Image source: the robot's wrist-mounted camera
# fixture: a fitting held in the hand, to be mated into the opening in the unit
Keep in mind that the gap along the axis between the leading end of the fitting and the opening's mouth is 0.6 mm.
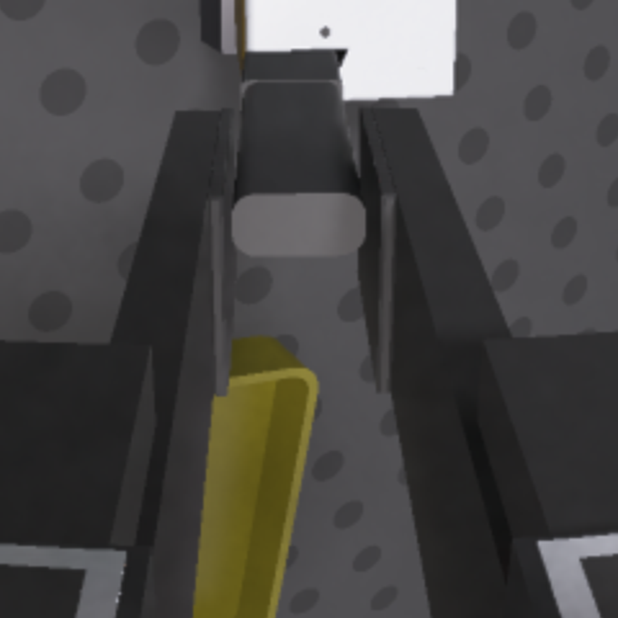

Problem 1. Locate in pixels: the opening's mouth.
(325, 58)

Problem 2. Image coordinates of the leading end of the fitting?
(289, 59)

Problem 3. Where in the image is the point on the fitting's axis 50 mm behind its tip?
(295, 157)

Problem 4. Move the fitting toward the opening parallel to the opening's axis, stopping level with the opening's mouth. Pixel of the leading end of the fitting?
(289, 58)

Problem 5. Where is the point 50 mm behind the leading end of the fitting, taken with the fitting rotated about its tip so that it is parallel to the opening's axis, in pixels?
(329, 186)

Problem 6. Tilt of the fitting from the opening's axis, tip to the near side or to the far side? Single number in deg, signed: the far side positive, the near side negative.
6

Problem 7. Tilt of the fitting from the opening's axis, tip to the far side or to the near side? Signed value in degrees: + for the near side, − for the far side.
-6

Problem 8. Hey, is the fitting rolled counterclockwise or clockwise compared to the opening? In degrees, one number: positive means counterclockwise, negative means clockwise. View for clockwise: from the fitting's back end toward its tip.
0

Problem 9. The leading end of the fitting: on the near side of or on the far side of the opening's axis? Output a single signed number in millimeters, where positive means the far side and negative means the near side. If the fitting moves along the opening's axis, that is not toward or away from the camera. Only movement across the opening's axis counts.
-2

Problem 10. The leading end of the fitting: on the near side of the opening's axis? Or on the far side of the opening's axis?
near side

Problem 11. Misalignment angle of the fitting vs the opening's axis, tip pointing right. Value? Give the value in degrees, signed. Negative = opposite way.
3

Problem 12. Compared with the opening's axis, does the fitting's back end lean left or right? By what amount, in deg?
left, 3°
